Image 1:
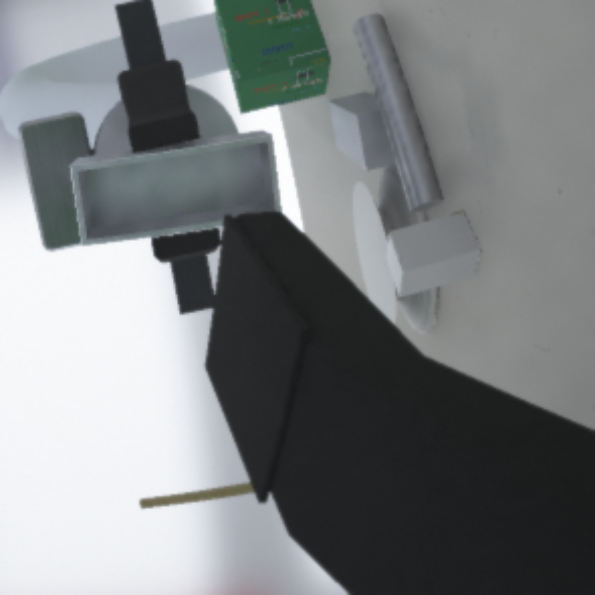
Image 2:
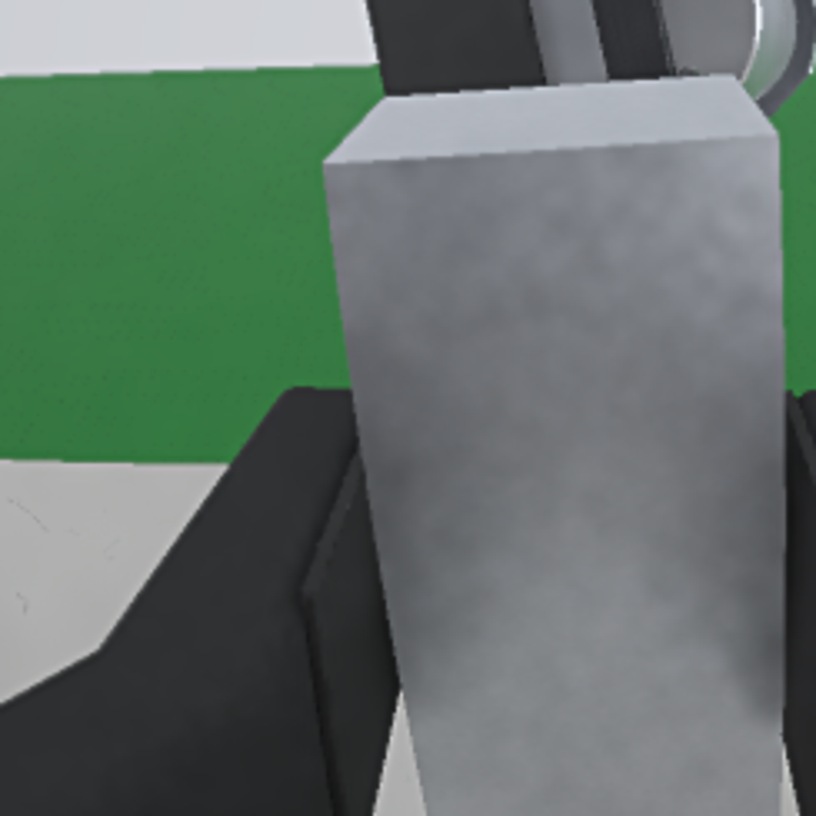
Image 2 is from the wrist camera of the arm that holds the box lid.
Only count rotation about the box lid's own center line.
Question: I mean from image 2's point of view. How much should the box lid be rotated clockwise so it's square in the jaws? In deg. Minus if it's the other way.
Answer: 4
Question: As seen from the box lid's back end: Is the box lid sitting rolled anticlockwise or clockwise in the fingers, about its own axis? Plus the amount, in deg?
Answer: anticlockwise, 4 degrees
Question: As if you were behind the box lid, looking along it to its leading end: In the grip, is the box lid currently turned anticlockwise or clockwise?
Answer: anticlockwise
